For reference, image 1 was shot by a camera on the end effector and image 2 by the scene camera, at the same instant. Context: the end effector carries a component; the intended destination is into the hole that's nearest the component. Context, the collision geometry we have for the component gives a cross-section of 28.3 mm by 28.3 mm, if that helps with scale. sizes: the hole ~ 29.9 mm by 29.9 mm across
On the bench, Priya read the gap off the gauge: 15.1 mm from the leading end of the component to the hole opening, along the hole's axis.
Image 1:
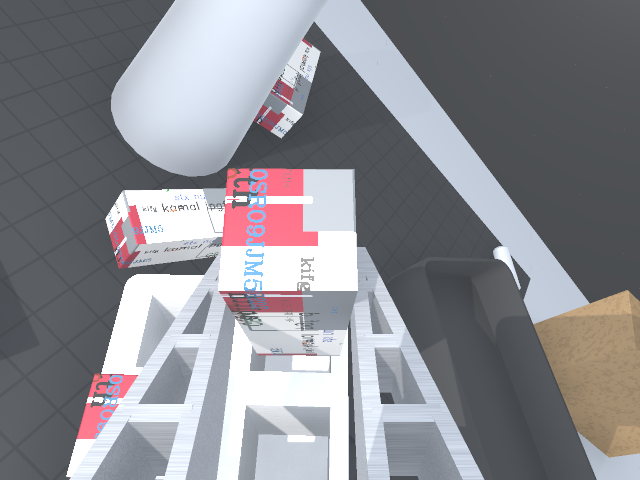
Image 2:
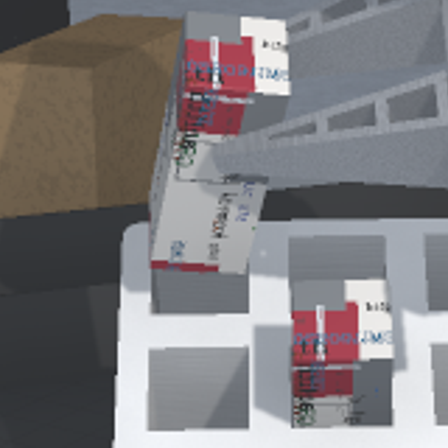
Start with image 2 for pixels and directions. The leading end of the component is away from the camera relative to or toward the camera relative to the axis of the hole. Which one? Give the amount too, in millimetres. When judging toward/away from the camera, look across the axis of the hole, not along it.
away, 3.3 mm
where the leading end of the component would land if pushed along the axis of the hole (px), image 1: (300, 332)
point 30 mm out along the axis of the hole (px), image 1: (288, 298)
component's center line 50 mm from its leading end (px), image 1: (294, 271)

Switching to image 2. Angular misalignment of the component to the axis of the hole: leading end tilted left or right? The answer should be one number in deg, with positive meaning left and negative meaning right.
+11

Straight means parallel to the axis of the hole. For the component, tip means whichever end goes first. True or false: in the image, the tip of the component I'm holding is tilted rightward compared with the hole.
False

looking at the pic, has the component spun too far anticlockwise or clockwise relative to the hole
anticlockwise

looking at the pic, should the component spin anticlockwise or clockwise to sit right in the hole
clockwise
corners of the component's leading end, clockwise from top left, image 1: (263, 279), (337, 279), (338, 354), (259, 354)
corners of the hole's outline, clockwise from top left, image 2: (152, 238), (248, 236), (249, 313), (150, 315)
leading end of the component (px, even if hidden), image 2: (196, 236)

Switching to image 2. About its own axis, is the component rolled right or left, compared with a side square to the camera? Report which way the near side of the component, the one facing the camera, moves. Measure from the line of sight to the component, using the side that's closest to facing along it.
right
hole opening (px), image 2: (200, 275)
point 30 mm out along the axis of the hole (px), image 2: (195, 213)
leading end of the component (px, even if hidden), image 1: (299, 316)
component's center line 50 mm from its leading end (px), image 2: (220, 125)
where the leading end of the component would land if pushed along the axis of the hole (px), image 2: (198, 267)
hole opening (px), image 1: (292, 333)
